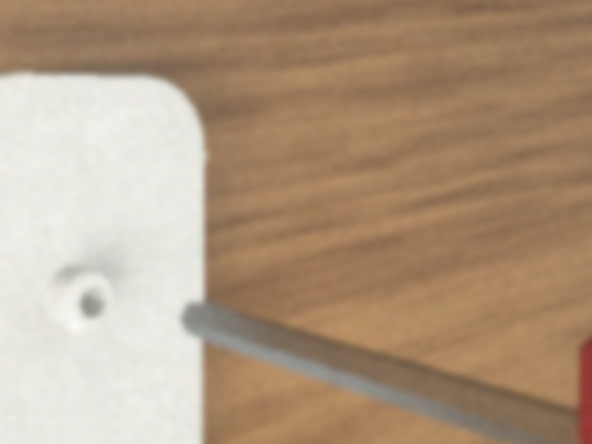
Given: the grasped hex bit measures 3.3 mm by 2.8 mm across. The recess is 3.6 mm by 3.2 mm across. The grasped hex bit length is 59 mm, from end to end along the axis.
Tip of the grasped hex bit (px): [192, 316]
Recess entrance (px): [93, 302]
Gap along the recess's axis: 14 mm
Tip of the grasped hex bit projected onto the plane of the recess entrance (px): [93, 291]
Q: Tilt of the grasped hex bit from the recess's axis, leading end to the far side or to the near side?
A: Far side
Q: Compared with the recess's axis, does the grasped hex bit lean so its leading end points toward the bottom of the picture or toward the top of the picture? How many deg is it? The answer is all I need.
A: Up, 2 deg
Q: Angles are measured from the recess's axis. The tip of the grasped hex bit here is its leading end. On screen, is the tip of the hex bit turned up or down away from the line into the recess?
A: up
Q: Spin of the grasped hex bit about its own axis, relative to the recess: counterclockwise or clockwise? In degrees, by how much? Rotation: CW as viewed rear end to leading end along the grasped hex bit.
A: Unclear from this view: probably between 13 deg clockwise and 19 deg counterclockwise. I'd look again from closer, or from another side.
